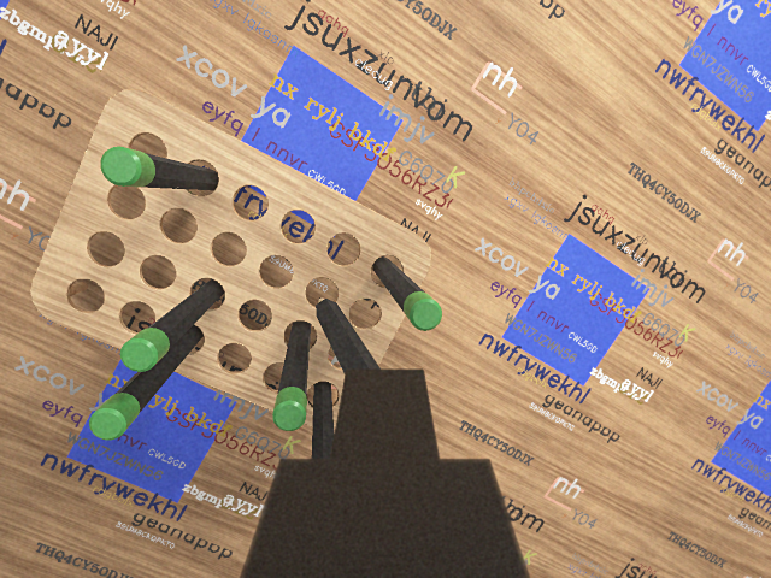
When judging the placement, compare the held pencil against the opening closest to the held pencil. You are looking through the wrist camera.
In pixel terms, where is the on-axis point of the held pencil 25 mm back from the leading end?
(329, 314)
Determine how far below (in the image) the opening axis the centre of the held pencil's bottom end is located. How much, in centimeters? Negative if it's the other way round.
0.02
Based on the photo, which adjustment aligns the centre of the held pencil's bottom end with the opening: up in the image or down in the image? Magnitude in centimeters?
up, 0.02 cm
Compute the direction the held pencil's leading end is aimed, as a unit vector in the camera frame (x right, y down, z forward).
[-0.28, -0.27, 0.92]
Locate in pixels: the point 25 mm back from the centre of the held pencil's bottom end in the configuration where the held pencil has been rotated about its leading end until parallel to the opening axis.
(320, 310)
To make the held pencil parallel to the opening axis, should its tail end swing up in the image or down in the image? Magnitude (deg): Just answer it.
up, 4°
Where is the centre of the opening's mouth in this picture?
(321, 293)
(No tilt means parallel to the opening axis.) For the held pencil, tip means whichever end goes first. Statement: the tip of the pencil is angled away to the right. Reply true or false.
false
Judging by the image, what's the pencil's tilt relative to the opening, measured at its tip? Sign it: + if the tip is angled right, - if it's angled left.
-9°
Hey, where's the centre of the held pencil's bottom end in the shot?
(320, 298)
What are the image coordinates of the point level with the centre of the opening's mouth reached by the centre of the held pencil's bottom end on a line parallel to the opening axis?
(320, 294)
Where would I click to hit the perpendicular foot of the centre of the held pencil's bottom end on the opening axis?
(321, 298)
